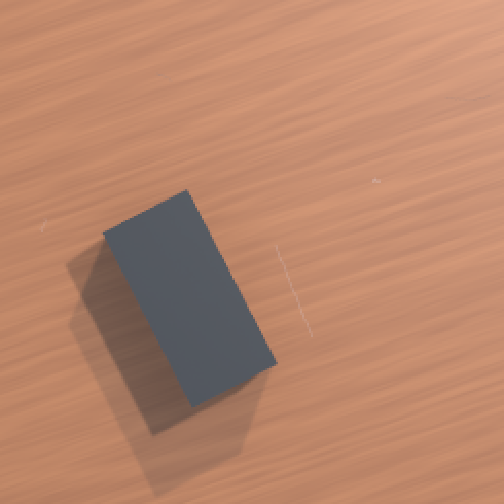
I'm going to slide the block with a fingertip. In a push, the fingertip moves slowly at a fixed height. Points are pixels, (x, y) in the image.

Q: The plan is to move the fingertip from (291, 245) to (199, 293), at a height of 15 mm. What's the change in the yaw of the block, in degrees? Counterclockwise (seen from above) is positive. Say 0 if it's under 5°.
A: 0
